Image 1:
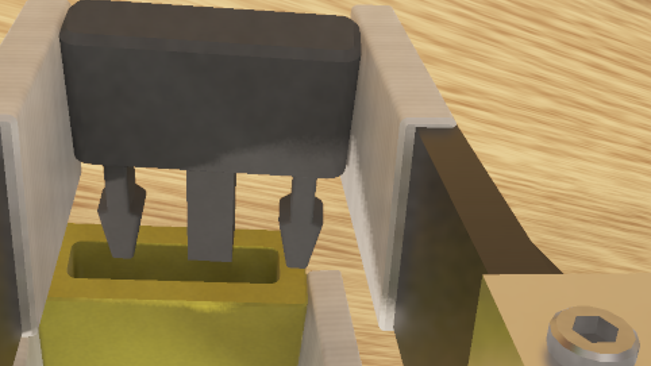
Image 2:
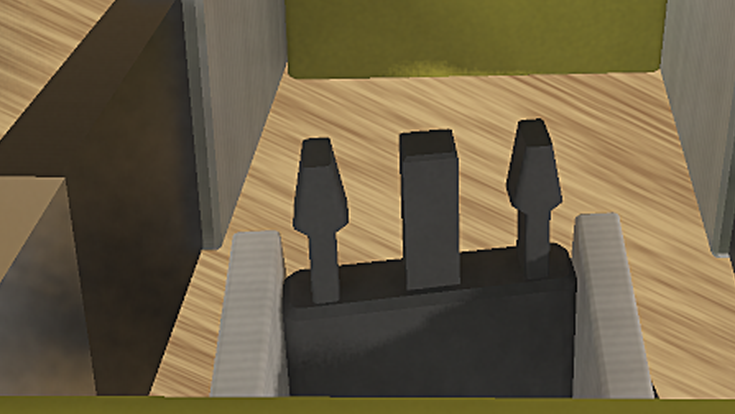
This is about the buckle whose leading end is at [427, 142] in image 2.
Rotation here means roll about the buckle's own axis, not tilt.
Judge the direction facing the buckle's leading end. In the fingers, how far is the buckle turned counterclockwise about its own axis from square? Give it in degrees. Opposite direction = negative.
4.9

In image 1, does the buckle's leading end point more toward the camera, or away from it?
away
